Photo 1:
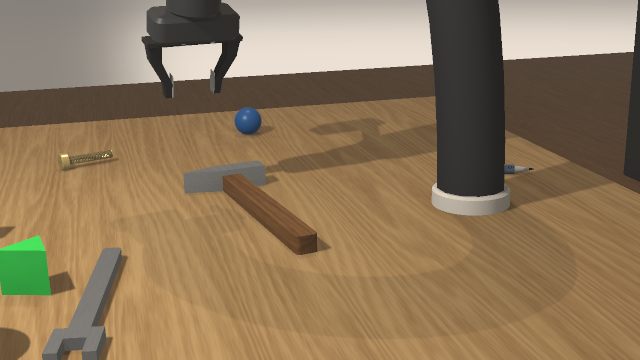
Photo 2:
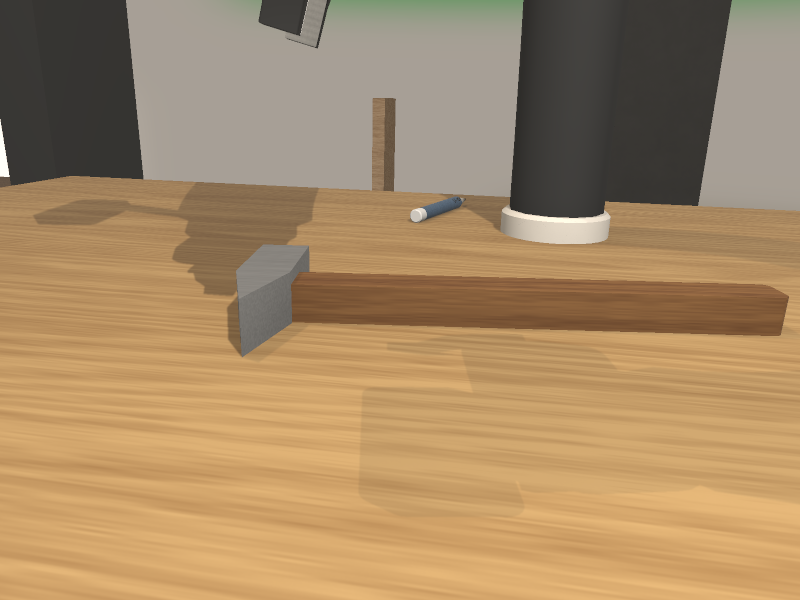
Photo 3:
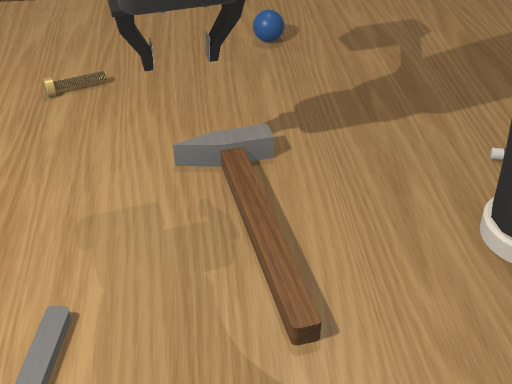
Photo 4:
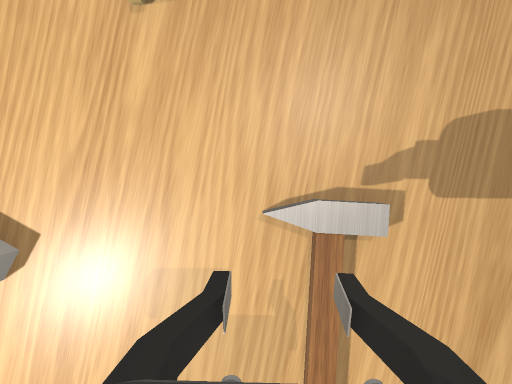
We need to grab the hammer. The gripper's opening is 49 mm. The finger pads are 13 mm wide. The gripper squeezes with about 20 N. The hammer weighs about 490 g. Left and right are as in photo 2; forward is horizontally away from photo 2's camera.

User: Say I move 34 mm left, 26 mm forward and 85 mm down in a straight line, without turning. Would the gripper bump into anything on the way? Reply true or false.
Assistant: false
